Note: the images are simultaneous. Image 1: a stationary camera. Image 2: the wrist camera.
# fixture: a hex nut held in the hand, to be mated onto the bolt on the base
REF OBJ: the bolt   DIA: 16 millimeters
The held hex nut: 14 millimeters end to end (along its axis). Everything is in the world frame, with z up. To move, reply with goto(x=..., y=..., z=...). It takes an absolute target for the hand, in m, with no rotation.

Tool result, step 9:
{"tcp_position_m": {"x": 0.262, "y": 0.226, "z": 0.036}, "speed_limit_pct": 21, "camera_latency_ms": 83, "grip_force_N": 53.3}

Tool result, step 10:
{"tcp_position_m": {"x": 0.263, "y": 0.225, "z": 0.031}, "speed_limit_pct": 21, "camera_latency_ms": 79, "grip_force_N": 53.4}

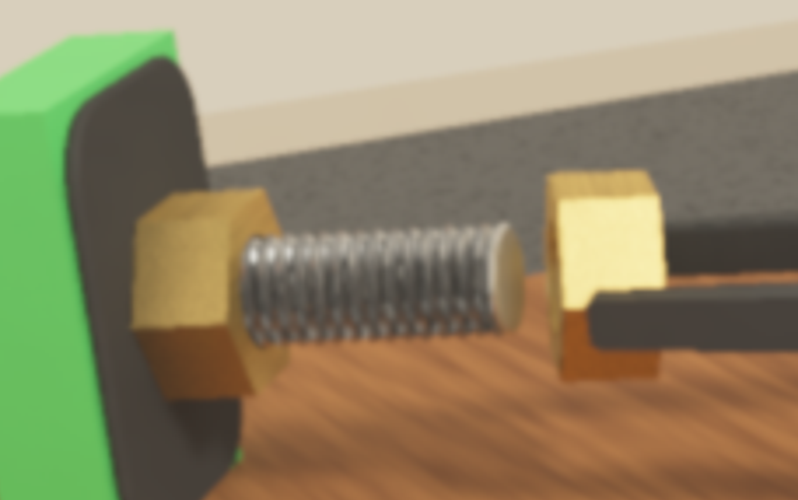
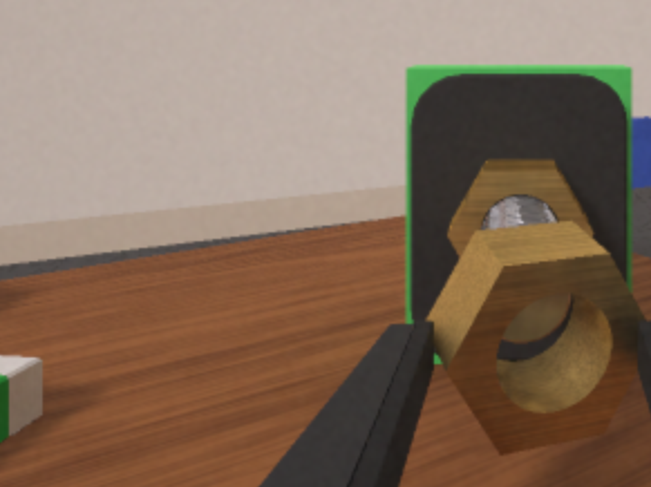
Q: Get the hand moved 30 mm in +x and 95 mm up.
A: goto(x=0.293, y=0.225, z=0.126)
